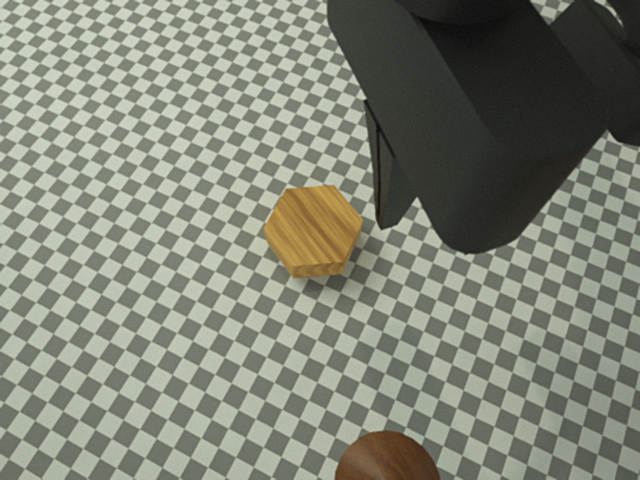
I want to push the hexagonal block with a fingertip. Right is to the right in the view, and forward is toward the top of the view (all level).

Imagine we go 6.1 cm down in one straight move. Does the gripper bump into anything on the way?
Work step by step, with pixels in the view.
Path of the gripper's tip: [386, 223] to [376, 261]
Height above the table: 10.0 cm to 3.9 cm
Nothing is in the way.
Answer: No
